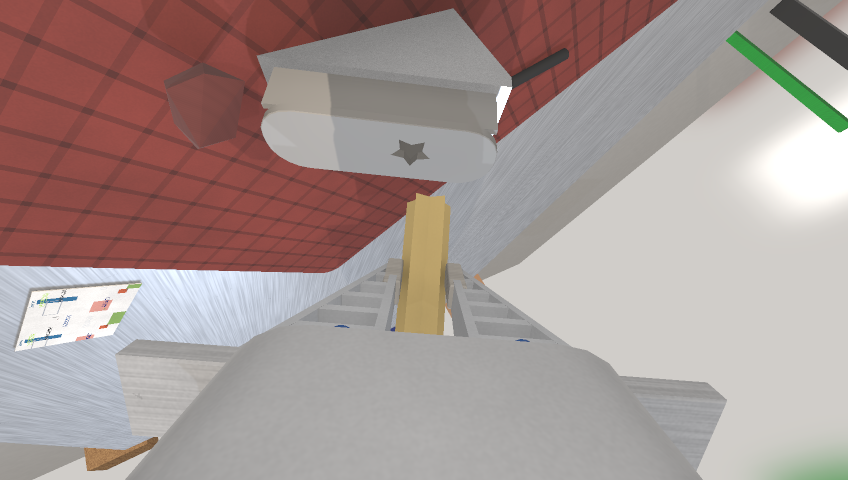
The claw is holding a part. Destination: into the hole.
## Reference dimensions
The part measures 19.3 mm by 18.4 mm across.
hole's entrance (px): [410, 152]
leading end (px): [429, 201]
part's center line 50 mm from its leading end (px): [420, 319]
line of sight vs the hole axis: 51°
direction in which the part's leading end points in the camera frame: [0.07, -0.96, 0.28]
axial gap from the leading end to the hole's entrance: 32.4 mm
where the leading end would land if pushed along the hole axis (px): [432, 143]
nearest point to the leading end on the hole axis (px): [405, 209]
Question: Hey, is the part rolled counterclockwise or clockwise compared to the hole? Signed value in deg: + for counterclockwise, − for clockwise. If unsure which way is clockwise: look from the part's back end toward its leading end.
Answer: 2
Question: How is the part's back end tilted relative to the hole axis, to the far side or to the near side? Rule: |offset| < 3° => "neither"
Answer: far side
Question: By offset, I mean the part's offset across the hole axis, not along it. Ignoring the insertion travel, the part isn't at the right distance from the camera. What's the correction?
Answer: Move it farther from the camera.
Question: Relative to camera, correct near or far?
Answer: Far
